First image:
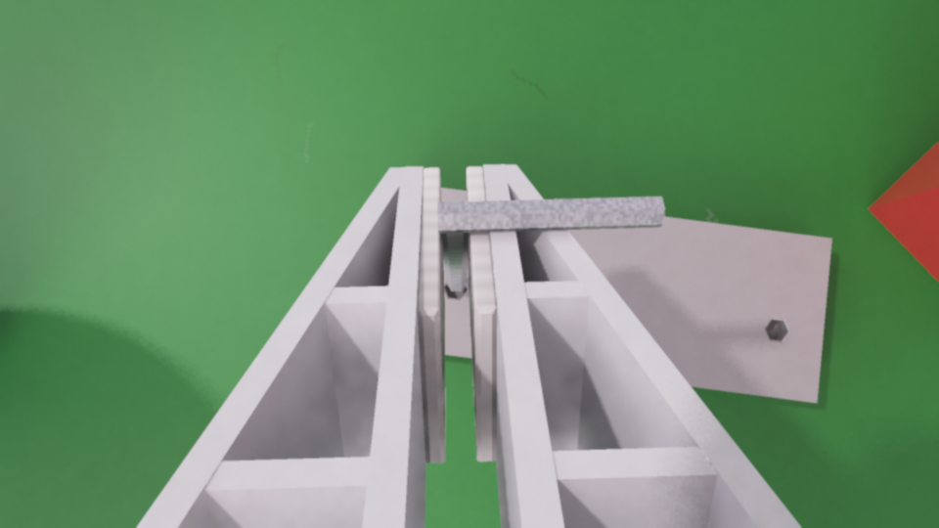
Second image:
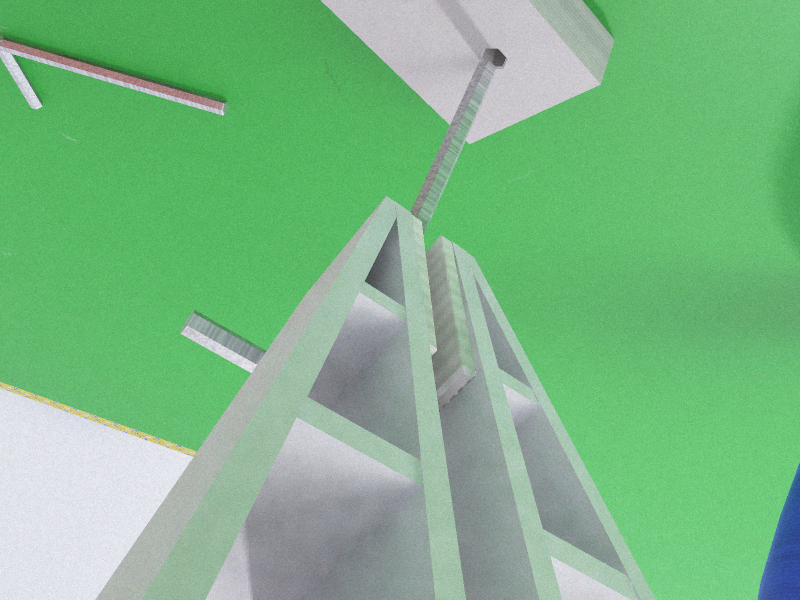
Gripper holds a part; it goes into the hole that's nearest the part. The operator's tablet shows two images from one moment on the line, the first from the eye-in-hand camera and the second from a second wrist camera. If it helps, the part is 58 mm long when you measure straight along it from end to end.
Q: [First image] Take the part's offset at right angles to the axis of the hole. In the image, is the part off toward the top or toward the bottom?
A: Top
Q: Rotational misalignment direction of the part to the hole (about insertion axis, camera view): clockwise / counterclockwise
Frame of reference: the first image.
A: counterclockwise
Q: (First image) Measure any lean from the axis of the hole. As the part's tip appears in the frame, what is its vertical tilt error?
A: Tip tilted down
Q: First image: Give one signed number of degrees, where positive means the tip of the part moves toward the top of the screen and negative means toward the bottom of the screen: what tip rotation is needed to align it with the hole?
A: 3
